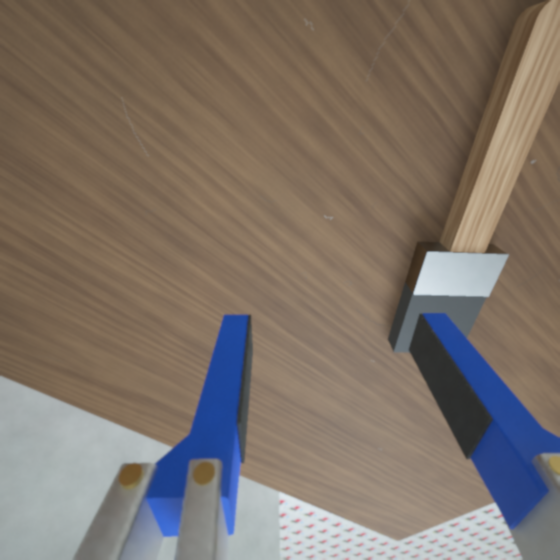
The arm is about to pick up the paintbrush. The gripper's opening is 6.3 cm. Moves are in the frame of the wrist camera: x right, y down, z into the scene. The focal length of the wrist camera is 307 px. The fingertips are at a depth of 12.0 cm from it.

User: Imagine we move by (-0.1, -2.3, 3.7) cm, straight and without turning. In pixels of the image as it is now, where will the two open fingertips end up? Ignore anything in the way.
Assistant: (257, 275) and (380, 275)

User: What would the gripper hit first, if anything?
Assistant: Nothing

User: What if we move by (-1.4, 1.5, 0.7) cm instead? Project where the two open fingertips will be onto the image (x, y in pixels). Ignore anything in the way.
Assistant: (219, 365) and (371, 364)

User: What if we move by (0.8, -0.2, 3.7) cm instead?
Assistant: (274, 316) and (397, 315)

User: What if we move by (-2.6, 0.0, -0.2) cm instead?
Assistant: (184, 334) and (349, 332)
